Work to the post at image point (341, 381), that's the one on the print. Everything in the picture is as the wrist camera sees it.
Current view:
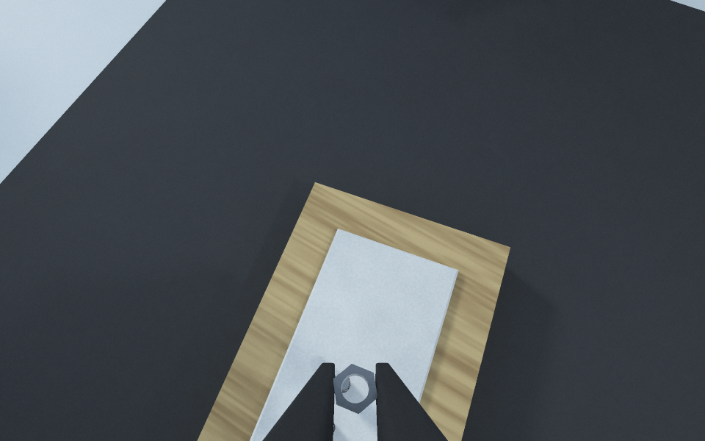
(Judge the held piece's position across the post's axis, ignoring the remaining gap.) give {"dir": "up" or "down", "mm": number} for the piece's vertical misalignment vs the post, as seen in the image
{"dir": "down", "mm": 5.9}
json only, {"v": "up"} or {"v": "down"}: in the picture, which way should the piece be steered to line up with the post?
{"v": "up"}
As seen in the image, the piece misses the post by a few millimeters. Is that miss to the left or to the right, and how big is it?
To the right, 4.8 mm
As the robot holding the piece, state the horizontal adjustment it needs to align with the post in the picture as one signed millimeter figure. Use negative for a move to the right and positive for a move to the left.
+4.8 mm
